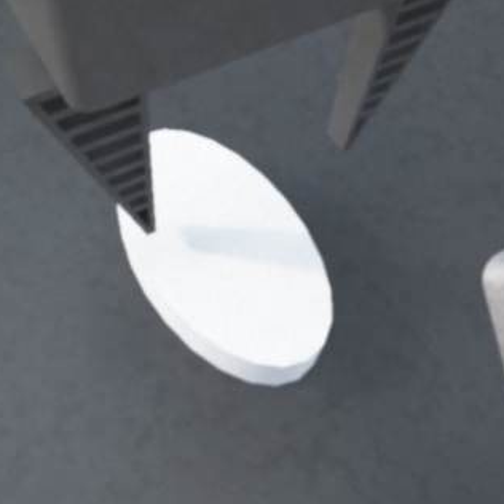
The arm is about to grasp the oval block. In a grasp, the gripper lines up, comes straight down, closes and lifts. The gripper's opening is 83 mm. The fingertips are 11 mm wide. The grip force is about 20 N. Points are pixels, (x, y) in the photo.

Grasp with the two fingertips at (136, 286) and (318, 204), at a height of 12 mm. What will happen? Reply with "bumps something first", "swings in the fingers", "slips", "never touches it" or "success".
success
